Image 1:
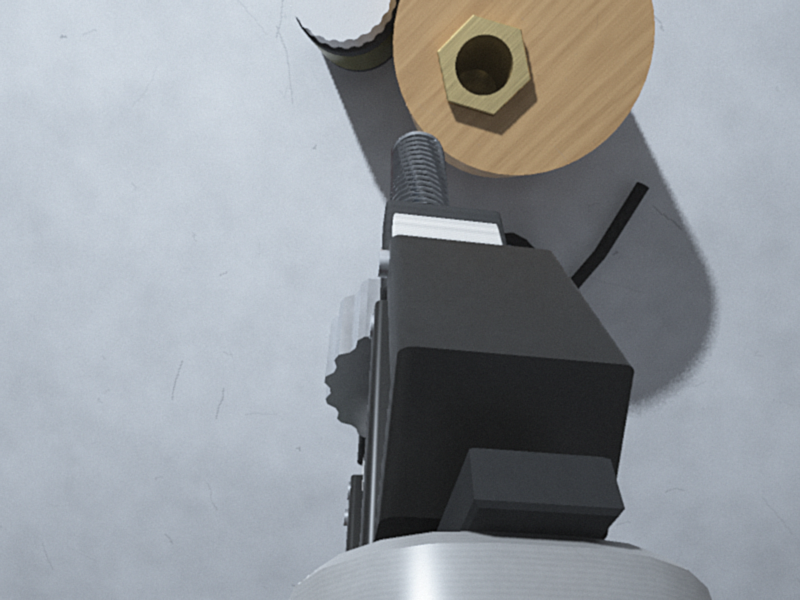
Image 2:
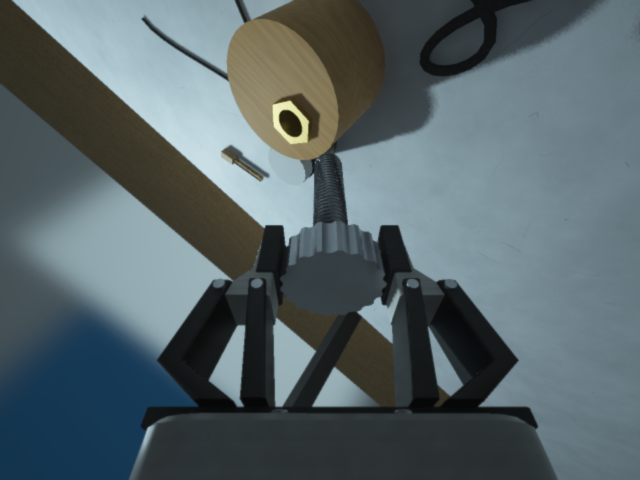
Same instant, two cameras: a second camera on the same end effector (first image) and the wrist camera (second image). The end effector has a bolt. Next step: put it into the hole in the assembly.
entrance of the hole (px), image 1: (484, 65)
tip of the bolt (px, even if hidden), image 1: (417, 154)
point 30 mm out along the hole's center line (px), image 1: (491, 45)
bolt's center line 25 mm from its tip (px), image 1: (419, 192)
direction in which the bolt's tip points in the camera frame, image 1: [0.00, -0.70, 0.72]
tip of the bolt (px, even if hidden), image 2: (328, 164)
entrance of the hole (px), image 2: (290, 123)
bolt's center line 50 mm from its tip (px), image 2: (329, 207)
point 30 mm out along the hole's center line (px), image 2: (264, 145)
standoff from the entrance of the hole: 6.1 mm
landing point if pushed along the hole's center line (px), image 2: (332, 160)
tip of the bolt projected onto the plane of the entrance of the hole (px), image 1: (418, 155)
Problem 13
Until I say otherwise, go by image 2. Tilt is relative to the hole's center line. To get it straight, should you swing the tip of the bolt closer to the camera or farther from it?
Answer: closer
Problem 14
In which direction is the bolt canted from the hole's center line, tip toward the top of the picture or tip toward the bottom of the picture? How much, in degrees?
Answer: up, 18°
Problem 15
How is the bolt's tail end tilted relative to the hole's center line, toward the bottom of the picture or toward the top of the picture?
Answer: down
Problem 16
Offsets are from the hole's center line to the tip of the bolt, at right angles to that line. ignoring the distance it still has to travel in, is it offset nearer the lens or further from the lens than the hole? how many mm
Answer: nearer the lens, 8.9 mm
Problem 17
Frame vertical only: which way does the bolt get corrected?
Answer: Toward the top
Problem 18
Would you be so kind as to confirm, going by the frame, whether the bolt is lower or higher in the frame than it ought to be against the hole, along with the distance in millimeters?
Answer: Lower, 38.7 mm
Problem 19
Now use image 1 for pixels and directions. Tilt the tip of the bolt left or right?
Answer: Right
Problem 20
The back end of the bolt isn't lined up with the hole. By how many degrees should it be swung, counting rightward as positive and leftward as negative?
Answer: -3°
